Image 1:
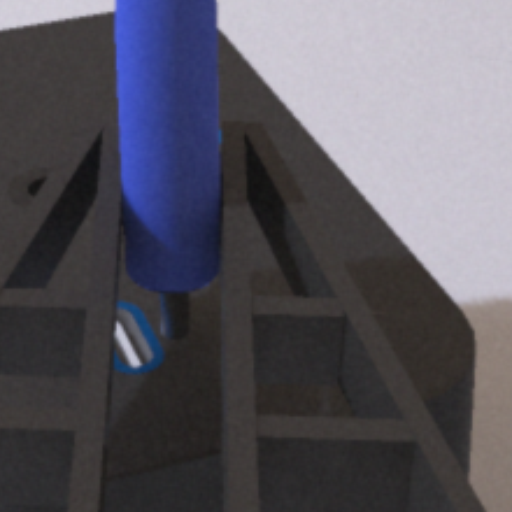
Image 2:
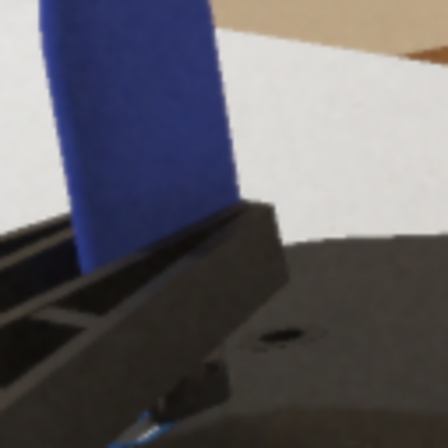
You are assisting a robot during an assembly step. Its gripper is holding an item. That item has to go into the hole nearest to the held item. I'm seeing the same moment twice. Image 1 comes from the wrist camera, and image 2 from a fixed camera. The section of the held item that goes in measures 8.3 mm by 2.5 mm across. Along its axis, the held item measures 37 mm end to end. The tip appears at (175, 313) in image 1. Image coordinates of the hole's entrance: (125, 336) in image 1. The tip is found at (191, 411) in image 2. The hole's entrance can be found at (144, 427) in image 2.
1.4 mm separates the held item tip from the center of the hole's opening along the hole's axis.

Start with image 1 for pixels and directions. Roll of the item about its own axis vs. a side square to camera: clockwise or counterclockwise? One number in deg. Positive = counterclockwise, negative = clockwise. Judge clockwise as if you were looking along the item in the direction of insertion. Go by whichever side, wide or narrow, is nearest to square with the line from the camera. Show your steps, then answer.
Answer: Across its tip, its midline runs from (161, 313) to (189, 313)
Square to the camera, that would run from (161, 313) to (189, 312)
So it's rolled about 2° clockwise
=> -2

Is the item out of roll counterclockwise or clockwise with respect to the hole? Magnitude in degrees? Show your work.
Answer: Across its tip, its midline runs from (161, 313) to (189, 313)
Matched to the hole, that would run from (162, 316) to (188, 310)
So it's rolled about 20° clockwise
=> 20 degrees clockwise

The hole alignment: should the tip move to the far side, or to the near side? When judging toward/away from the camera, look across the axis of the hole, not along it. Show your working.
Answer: Image 1: tip at (175, 313), hole at (125, 336)
Image 2: tip at (191, 411), hole at (144, 427)
Let g be the gap along the axis, d the offset away from image 1's camera, and s the offset to the right in image 1
s ≈ 4.6 mm
In image 1 it looks 1.8 mm out along the axis: 0.8 g + 0.59 d - 0.01 s = 1.8
In image 2 it looks 4.0 mm across the axis (right is positive): 0.75 d + 0.67 s = 4.0
Solving: g = 1.4 mm, d = 1.2 mm
=> near side

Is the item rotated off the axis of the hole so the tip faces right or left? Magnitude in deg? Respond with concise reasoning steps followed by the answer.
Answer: Tip at (175, 313)
20 mm back along its center line: (170, 116)
If it were straight, that would be at (169, 116)
The difference has a component of 0.4 px right
At about 11.8 px/mm, that's 0.4 / 11.8 = 0.0 mm
Its back end leans asin(0.0 / 20) = 0° that way
=> 0 degrees

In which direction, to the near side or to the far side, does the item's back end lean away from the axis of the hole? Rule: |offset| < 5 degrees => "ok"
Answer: ok
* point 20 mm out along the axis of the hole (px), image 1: (116, 140)
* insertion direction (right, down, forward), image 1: [0.03, 0.92, 0.38]
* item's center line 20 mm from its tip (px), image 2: (151, 170)
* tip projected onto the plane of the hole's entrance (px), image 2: (194, 427)
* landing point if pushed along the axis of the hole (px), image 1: (176, 325)

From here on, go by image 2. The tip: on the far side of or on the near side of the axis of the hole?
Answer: near side

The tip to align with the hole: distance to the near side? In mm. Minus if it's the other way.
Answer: -2.5

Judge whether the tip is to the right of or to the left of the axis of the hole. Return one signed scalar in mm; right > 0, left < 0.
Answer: 4.0

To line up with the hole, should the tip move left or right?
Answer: left
